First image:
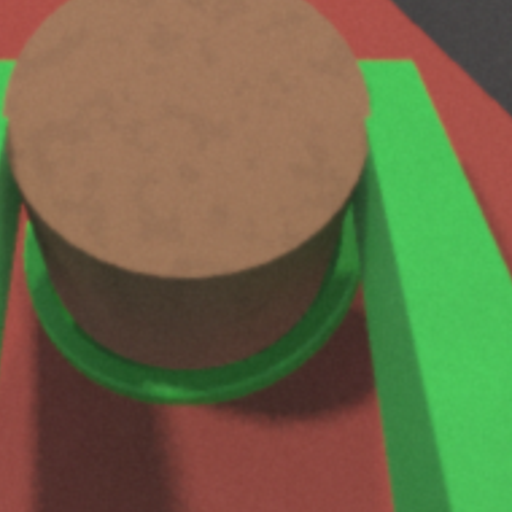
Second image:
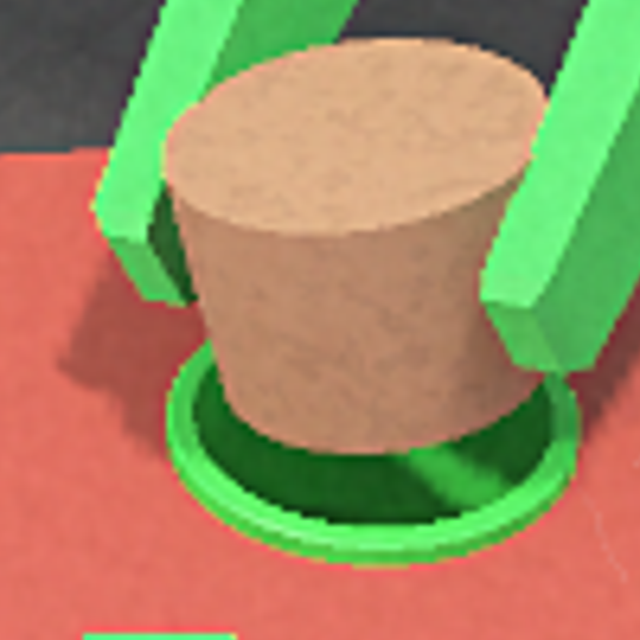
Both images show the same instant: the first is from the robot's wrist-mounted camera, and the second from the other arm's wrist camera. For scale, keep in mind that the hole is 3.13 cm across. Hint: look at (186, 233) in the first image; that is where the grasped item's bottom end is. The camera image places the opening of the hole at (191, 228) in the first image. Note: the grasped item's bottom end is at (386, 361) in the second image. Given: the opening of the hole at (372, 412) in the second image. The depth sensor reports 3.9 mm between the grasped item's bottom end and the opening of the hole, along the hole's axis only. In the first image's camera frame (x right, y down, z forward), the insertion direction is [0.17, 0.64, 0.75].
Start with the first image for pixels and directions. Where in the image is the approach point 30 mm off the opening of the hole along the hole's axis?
(134, 64)
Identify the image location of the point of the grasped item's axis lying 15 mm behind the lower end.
(186, 155)
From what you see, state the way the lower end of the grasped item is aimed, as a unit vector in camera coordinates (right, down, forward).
[0.00, 0.64, 0.77]
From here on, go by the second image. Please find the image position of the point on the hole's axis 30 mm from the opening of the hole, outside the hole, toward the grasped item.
(383, 126)
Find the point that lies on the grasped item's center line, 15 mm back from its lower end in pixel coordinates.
(365, 212)
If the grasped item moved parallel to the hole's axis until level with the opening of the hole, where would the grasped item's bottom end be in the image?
(385, 396)
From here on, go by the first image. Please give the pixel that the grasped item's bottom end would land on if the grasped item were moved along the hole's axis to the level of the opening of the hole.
(193, 251)
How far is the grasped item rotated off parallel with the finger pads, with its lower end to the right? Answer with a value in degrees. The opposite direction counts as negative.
0
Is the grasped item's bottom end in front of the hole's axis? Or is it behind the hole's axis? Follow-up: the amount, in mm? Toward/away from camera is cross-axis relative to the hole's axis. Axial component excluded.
In front, 3 mm
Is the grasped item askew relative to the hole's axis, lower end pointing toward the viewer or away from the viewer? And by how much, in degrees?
Away, 3 degrees
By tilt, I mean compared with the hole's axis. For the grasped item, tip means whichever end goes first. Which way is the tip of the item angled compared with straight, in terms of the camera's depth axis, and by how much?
Away from the camera, 3°
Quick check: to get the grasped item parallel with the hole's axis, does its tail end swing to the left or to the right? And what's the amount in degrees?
Left, 9 degrees
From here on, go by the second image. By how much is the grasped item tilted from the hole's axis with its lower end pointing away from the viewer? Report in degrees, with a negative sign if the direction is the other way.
-5
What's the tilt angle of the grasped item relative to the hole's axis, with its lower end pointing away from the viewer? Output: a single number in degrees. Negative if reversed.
-5
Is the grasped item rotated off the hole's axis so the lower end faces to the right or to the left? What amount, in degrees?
Right, 9 degrees
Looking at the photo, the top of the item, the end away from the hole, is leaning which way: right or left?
left
